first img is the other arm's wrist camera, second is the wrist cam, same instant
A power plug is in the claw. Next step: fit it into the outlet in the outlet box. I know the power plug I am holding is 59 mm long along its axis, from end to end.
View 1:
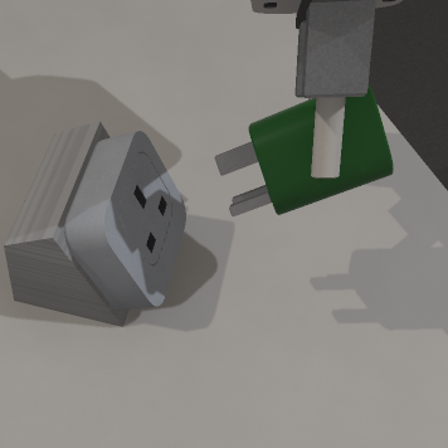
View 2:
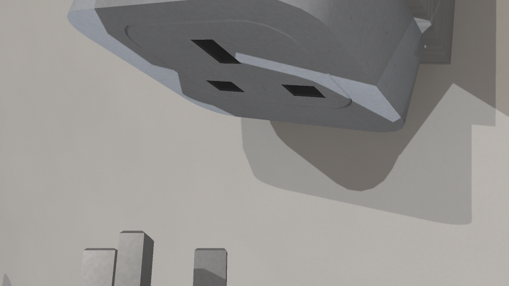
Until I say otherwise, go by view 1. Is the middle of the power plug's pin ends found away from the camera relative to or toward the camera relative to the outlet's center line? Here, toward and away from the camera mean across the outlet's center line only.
Toward

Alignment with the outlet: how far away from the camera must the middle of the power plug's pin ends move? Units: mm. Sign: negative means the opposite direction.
6

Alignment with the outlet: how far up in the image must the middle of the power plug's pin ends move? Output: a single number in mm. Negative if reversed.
-4

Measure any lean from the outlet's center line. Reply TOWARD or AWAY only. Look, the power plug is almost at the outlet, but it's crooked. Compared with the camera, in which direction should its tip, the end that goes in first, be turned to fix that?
AWAY

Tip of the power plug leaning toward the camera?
Yes

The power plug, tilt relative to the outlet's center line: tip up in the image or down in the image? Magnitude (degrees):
11 deg down

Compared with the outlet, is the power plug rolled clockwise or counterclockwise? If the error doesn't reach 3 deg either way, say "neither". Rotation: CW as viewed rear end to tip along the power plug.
Clockwise
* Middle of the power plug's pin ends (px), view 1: (224, 184)
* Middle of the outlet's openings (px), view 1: (147, 209)
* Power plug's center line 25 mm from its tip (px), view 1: (285, 160)
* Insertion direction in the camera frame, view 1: [-0.85, 0.05, 0.53]
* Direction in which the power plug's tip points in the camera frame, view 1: [-0.90, 0.29, 0.31]
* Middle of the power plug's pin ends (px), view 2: (147, 241)
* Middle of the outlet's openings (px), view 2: (238, 69)
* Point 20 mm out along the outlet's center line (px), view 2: (208, 158)
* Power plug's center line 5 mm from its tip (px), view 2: (144, 269)
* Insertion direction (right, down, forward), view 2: [0.30, -0.93, 0.20]
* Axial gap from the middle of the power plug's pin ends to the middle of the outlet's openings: 39 mm
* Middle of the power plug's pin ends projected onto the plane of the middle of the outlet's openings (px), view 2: (212, 53)
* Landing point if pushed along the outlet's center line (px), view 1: (140, 199)

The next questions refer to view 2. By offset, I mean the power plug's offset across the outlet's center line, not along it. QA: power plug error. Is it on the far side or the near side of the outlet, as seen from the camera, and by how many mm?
Near side, 4 mm

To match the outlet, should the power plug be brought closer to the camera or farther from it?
Farther

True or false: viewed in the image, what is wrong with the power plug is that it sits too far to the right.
False

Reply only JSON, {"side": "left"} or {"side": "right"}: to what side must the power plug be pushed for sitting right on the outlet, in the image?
{"side": "right"}
